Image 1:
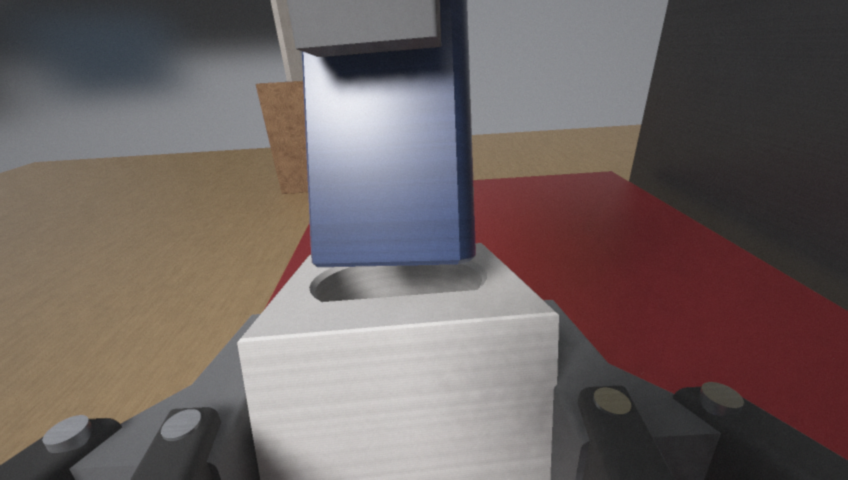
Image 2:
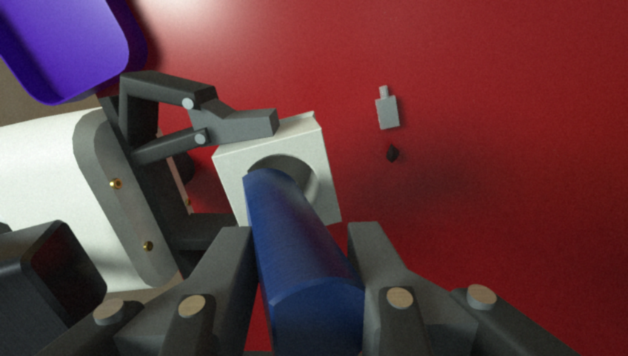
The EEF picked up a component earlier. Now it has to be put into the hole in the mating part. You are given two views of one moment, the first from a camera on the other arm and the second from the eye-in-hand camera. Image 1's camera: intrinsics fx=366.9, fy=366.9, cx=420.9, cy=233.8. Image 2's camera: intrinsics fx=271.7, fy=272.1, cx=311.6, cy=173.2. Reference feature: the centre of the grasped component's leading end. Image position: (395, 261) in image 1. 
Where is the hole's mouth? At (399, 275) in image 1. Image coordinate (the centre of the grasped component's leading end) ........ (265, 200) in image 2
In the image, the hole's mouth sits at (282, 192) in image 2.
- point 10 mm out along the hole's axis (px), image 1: (395, 228)
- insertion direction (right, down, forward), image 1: [0.05, 0.98, 0.21]
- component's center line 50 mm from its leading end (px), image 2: (295, 282)
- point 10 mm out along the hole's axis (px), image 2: (282, 202)
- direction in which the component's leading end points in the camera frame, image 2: [-0.30, -0.34, 0.89]
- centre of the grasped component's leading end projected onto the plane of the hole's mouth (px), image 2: (266, 195)
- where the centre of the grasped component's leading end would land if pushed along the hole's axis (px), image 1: (396, 287)

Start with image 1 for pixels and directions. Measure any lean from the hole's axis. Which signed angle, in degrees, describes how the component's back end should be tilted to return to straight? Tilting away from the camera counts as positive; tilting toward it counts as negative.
-10°

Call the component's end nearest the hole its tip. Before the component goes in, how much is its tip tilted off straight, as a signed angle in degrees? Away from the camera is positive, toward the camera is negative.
-10°

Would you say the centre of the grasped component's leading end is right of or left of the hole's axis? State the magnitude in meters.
left, 0.0006 m

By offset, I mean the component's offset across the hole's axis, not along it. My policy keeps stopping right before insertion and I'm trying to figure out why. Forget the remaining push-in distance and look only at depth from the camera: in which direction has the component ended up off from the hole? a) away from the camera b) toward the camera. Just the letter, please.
b

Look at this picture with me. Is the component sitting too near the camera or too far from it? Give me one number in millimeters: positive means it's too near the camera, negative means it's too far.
+7.1 mm

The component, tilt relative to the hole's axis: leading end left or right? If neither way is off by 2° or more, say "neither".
neither

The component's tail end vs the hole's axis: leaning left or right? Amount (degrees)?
right, 2°

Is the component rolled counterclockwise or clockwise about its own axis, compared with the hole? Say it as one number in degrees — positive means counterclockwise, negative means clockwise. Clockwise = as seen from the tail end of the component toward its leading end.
-11
